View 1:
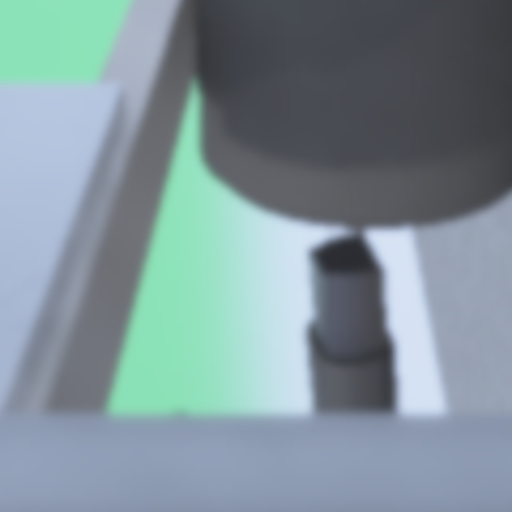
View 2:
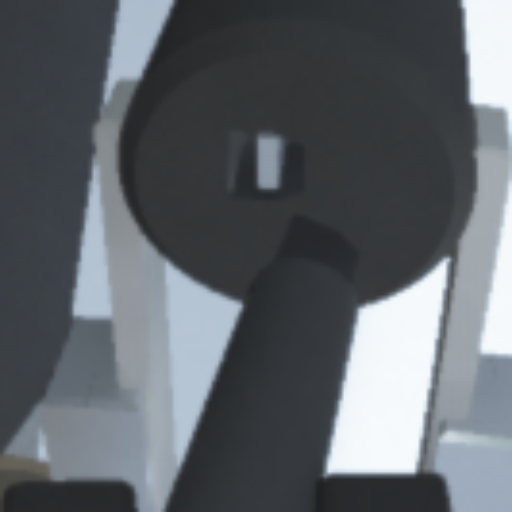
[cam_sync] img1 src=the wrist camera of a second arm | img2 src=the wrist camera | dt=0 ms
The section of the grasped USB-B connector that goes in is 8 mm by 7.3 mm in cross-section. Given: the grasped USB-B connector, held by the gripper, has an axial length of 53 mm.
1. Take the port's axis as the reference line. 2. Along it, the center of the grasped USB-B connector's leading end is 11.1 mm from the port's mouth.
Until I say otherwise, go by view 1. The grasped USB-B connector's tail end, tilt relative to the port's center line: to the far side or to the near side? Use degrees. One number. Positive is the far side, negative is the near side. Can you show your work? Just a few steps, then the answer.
Tip at (344, 254)
20 mm back along its center line: (353, 384)
If it were straight, that would be at (344, 404)
The difference has a component of 17.4 px to the far side
At about 4.47 px/mm, that's 17.4 / 4.47 = 3.9 mm
Its tail end leans asin(3.9 / 20) = 11° that way, so its tip points to the near side
=> +11
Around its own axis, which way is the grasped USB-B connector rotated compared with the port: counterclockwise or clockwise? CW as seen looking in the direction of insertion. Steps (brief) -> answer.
Across its tip, its midline runs from (314, 262) to (373, 247)
Matched to the port, that would run from (312, 256) to (375, 253)
So it's rolled about 18° clockwise
=> clockwise
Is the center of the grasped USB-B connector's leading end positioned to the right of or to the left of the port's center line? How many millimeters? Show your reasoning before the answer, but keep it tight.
Tip at (344, 254), port at (396, 155)
Gap along the axis ≈ 11.1 mm
Pushed straight in, it lands at (344, 166)
Its miss has a component of 52.2 px left
Scale that way ≈ 8.71 px/mm
Offset = 52.2 / 8.71 = 6.0 mm
=> 6.0 mm left
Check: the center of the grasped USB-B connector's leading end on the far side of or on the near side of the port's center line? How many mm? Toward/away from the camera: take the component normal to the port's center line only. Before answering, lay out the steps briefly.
View 1: tip at (344, 254), port at (396, 155)
View 2: tip at (314, 259), port at (266, 167)
Let g be the gap along the axis, d the offset away from view 1's camera, and s the offset to the right in view 1
s ≈ -6.0 mm
In view 1 it looks 11.6 mm out along the axis: 0.92 g - 0.39 d - 0.01 s = 11.6
In view 2 it looks 8.0 mm out along the axis: 0.55 g - 0.82 d + 0.14 s = 8.0
Solving: g = 11.1 mm, d = -3.3 mm
=> 3.3 mm to the near side
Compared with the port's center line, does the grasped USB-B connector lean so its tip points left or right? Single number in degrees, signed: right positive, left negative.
-3
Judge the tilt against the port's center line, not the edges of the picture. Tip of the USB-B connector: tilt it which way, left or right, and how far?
3° to the right
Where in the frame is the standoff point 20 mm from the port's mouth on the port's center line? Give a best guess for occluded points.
(394, 309)
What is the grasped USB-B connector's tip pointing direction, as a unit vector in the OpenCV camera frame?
[-0.05, -0.87, -0.50]
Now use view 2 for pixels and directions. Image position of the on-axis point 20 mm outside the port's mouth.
(242, 283)
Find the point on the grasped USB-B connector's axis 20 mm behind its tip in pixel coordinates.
(284, 362)
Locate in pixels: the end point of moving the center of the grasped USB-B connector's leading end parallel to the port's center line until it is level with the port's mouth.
(323, 197)
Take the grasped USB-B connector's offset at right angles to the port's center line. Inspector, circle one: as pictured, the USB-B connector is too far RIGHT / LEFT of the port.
Right
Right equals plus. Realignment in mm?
-6.3 mm
